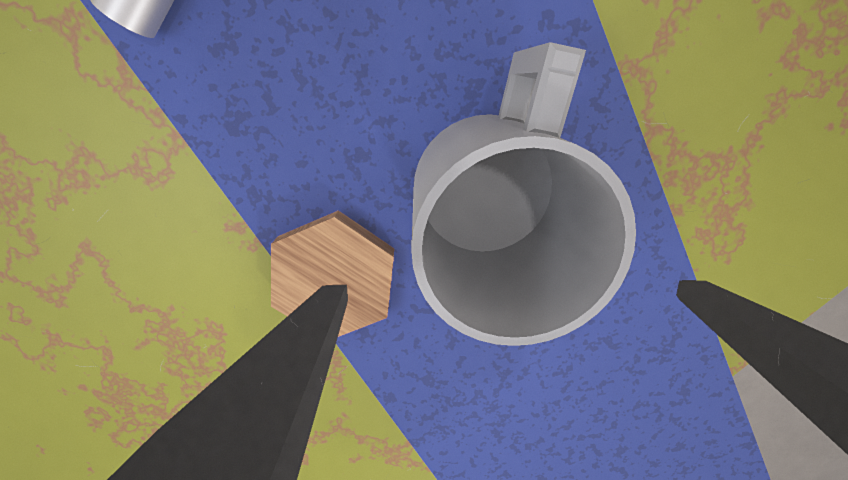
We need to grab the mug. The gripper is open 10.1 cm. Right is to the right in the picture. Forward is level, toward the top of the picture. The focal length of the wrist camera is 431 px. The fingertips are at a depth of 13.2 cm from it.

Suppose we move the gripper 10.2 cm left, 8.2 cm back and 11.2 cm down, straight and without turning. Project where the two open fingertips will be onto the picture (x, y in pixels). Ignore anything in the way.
(216, 328) and (382, 325)

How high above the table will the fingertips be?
-0.6 cm

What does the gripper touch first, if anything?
The mug

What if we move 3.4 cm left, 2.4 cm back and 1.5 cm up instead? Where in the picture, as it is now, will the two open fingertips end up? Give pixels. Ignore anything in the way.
(227, 389) and (575, 384)

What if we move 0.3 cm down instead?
(349, 286) and (671, 282)
